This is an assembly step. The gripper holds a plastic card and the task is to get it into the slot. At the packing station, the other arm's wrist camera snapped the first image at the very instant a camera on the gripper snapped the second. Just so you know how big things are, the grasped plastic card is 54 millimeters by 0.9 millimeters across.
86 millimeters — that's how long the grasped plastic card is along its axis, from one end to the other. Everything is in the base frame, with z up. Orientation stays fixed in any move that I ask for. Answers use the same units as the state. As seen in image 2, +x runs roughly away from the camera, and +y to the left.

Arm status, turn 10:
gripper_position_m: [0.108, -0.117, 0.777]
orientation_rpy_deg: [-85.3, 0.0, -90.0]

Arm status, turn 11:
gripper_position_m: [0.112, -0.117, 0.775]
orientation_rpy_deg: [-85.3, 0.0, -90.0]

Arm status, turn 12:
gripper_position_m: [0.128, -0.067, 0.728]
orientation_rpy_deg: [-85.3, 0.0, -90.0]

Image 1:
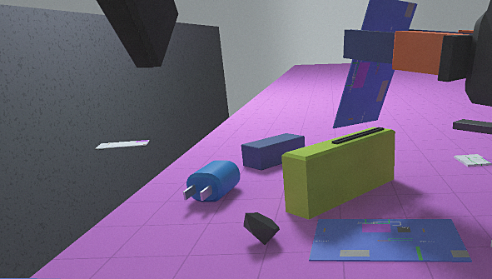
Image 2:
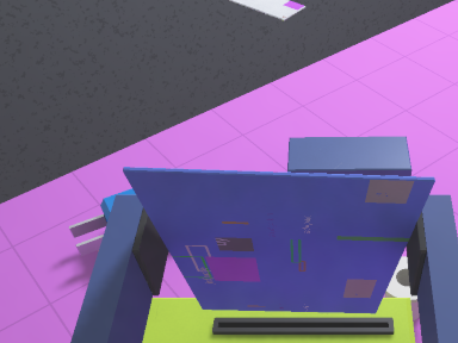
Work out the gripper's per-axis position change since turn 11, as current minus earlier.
[0.016, 0.050, -0.047]
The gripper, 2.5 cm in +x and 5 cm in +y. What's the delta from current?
[0.025, 0.050, 0.000]
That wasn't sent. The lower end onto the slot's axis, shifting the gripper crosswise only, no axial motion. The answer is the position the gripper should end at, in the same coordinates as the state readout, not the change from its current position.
[0.128, -0.071, 0.728]
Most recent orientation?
[-85.3, 0.0, -90.0]
